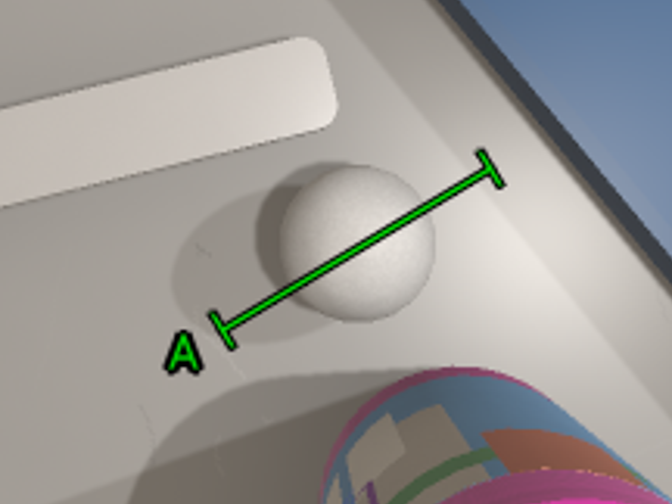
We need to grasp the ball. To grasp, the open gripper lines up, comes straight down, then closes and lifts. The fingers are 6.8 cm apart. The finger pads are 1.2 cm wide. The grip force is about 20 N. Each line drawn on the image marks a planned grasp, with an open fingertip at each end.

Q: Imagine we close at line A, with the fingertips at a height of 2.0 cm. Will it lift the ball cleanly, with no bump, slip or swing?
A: Yes
